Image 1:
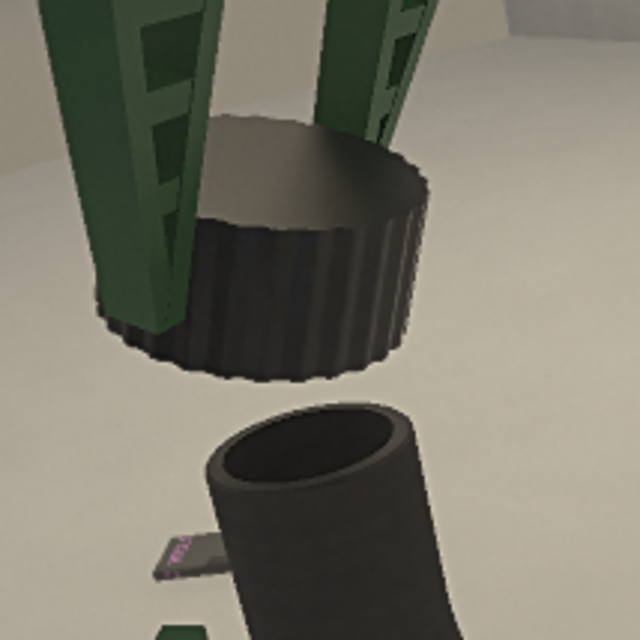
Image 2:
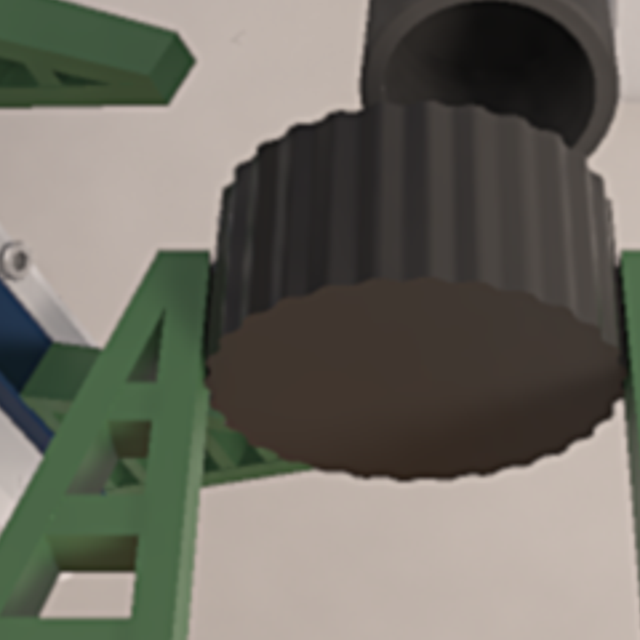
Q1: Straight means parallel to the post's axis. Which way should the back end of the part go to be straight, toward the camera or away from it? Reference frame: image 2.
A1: Toward the camera, by 20.4°.
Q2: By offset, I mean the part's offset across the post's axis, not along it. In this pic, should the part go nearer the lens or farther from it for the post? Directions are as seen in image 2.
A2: Nearer
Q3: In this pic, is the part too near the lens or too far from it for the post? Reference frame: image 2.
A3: Too far
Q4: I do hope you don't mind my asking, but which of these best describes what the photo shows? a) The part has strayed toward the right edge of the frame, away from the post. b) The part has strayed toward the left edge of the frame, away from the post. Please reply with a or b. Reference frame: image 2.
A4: b
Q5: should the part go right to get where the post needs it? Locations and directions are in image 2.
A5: yes
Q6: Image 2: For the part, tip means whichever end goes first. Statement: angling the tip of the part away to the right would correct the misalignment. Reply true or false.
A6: true
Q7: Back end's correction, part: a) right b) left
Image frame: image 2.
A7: b
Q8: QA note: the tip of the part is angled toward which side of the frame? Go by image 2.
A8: Left
